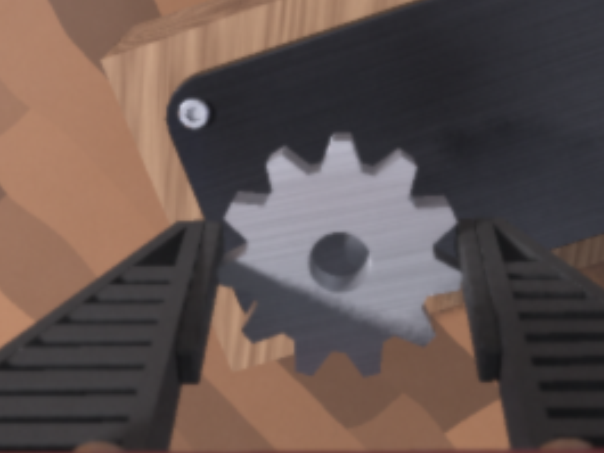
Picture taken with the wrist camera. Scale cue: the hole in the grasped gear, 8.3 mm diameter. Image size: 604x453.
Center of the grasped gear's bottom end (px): (340, 247)
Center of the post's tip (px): (366, 249)
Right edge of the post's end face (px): (388, 247)
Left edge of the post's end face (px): (344, 250)
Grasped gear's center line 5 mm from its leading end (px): (339, 257)
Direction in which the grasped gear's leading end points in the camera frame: [0.02, -0.16, 0.99]
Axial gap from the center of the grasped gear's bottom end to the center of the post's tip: 2.9 mm
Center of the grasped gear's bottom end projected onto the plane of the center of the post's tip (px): (339, 239)
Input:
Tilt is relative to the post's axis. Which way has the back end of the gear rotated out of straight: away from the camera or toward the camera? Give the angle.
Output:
Toward the camera, 10°
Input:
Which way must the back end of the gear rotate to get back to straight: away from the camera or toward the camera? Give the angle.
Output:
Away from the camera, 10°
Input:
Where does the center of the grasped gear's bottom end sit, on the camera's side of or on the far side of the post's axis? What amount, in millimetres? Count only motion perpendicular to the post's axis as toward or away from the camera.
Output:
Camera's side, 1.8 mm
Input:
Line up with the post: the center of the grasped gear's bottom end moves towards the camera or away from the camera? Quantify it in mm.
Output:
Away, 1.8 mm
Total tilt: 10°
